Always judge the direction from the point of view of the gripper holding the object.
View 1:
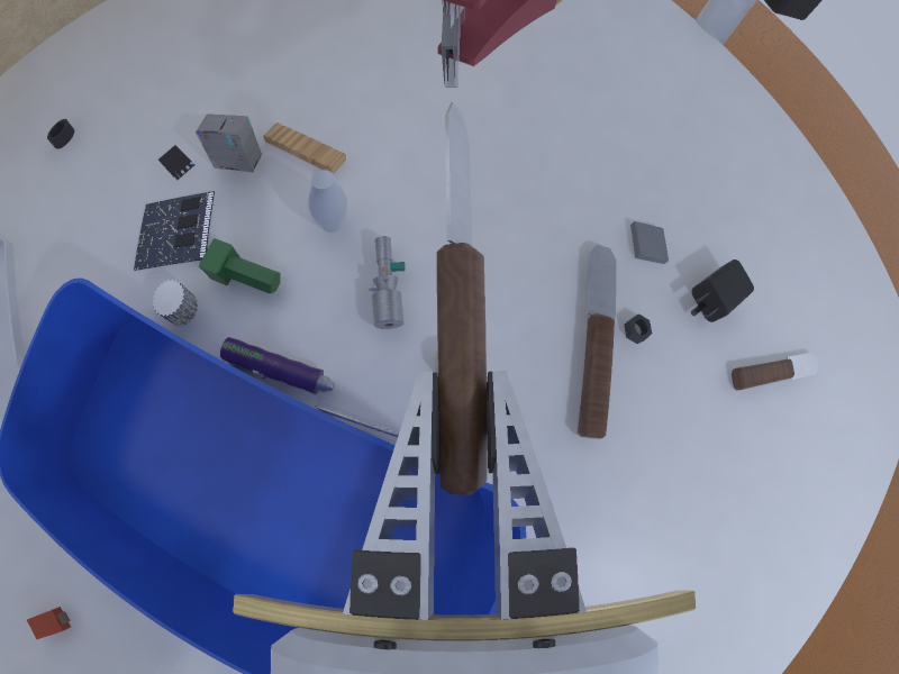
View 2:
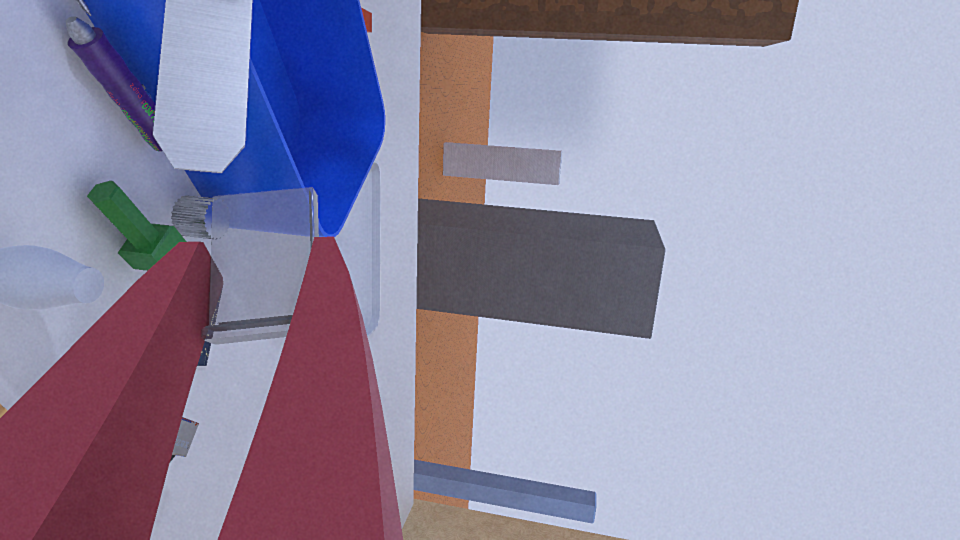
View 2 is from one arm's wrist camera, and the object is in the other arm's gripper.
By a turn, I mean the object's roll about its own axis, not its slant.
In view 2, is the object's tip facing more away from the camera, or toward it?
Toward

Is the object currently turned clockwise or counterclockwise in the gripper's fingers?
Counterclockwise
